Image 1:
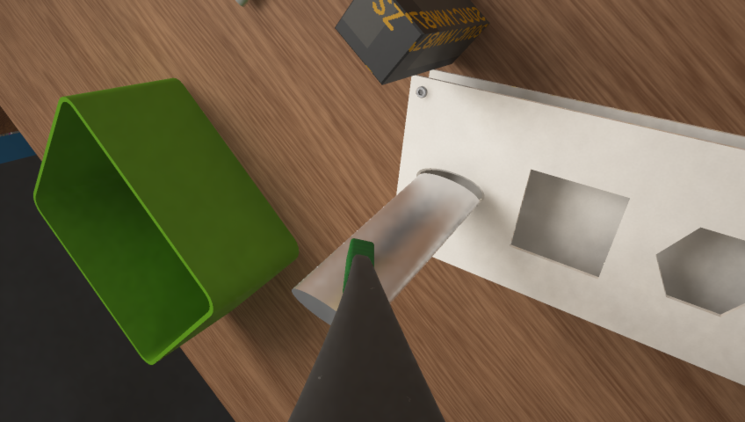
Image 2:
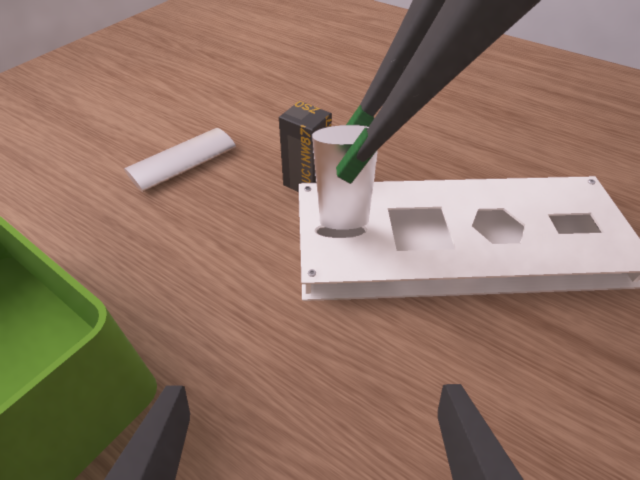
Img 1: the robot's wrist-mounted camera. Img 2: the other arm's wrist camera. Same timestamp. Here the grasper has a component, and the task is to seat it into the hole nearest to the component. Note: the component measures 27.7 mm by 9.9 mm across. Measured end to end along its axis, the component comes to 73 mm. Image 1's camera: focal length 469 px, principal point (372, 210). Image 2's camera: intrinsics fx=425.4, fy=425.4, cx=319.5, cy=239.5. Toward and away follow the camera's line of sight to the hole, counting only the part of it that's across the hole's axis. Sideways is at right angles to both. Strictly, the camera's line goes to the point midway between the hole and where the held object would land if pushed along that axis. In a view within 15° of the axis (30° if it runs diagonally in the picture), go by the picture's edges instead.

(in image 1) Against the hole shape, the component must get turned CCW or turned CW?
CCW
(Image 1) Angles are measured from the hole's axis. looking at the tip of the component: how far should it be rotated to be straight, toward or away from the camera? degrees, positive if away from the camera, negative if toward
+13°
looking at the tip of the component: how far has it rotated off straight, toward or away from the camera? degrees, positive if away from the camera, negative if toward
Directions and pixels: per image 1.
-13°
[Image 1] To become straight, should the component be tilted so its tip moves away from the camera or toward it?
It should be tilted so its tip moves away from the camera.
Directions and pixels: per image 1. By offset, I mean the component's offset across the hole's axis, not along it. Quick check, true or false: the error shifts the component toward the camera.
True
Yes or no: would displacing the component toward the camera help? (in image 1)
No
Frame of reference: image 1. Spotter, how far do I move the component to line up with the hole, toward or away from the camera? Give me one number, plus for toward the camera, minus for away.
-2.0 mm
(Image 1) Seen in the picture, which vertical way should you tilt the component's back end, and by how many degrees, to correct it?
Up, 5°
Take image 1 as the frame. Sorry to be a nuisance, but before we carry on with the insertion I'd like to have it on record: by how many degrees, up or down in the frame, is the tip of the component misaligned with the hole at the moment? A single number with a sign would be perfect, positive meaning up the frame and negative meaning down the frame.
+5°
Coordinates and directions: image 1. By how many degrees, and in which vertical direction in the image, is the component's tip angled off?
5° up
